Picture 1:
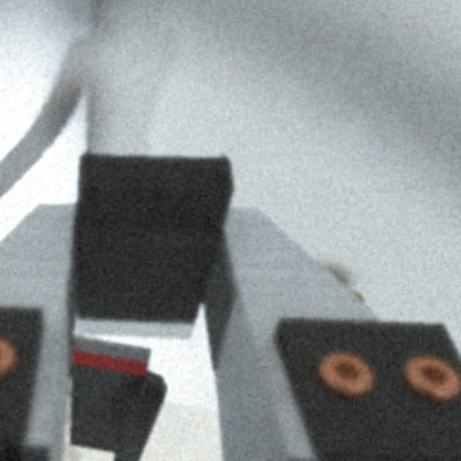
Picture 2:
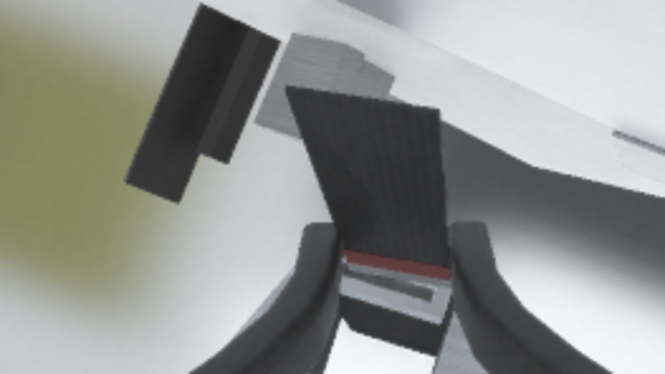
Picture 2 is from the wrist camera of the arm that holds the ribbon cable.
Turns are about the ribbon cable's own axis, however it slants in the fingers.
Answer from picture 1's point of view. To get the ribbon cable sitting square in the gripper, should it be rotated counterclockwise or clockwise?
clockwise

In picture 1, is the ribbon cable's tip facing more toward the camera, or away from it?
toward

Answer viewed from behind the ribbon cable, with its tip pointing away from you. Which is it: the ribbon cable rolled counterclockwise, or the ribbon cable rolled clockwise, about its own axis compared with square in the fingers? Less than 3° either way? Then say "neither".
clockwise

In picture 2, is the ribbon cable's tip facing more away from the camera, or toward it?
away
